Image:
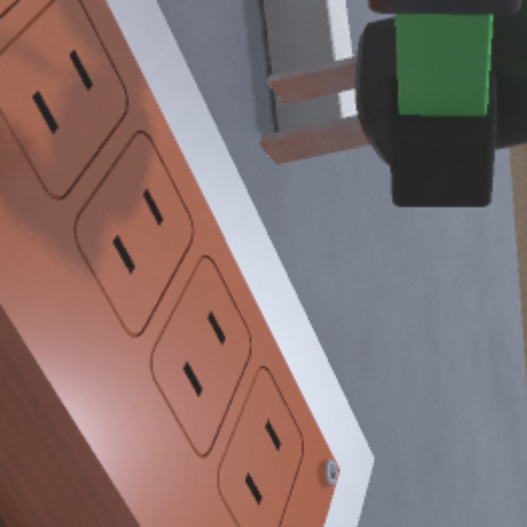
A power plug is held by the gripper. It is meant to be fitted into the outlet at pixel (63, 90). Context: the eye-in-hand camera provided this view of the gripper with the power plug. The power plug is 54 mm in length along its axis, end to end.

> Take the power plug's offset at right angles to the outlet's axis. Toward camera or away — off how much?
18.7 mm away from the camera.
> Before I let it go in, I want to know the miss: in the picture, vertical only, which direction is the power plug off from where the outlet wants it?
Down
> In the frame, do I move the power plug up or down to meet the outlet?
up
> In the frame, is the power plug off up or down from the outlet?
down
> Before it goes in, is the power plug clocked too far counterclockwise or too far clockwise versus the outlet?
counterclockwise
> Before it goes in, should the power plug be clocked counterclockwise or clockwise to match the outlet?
clockwise
